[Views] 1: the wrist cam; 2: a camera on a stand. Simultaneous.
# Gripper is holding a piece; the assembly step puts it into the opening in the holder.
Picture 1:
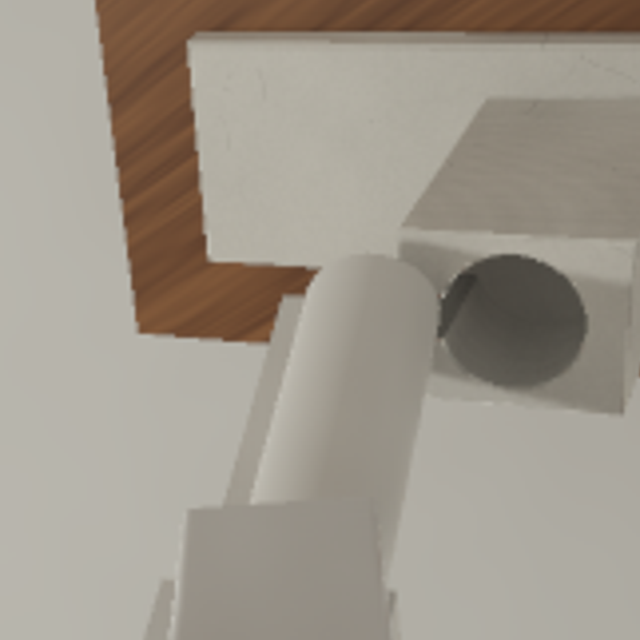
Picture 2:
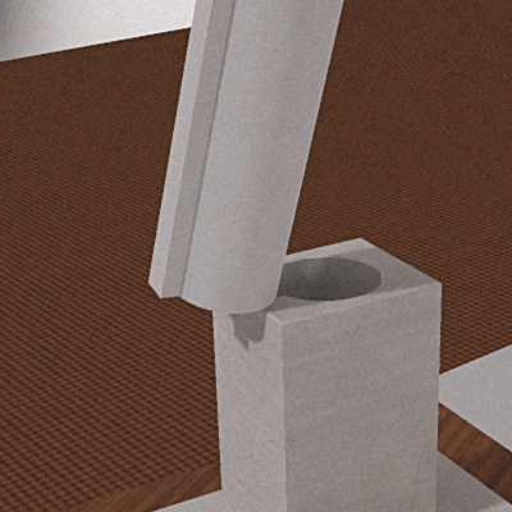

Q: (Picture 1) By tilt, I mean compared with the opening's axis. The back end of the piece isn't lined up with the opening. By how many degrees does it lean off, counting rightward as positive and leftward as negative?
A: +12°

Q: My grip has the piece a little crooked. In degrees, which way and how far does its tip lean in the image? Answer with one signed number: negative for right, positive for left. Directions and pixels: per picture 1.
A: 12°

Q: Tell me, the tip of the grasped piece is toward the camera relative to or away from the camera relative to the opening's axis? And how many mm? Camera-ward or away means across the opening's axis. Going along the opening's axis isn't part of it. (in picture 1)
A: Away, 6.6 mm

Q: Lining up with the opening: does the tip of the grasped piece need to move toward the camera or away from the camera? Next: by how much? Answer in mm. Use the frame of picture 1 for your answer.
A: Toward, 6.6 mm

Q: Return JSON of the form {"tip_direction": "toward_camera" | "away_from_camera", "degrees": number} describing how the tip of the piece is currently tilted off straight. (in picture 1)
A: {"tip_direction": "toward_camera", "degrees": 8}

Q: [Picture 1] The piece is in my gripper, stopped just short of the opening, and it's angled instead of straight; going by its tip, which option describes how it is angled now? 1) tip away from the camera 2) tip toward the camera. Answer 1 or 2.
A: 2

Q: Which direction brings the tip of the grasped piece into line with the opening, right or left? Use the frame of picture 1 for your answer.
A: Right

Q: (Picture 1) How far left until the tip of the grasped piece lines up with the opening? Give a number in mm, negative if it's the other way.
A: -17.0
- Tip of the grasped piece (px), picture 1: [372, 309]
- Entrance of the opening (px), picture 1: [511, 324]
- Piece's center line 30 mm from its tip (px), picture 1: [335, 464]
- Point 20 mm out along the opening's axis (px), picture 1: [473, 398]
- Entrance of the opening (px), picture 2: [324, 276]
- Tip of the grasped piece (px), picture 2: [221, 282]
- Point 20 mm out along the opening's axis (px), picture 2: [322, 162]
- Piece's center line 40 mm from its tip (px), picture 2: [268, 50]
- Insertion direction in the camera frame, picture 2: [0.02, 0.91, 0.40]
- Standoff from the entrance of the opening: 2.4 mm
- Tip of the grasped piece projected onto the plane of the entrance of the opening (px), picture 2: [222, 296]
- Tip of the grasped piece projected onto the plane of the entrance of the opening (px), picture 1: [377, 301]
